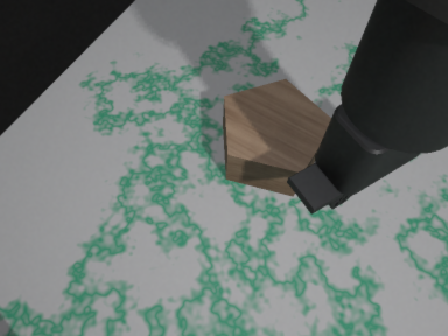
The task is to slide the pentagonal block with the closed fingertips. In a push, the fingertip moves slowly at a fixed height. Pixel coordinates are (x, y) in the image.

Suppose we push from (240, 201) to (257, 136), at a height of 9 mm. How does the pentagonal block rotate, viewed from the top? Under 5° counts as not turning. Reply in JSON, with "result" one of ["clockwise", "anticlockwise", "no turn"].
{"result": "clockwise"}
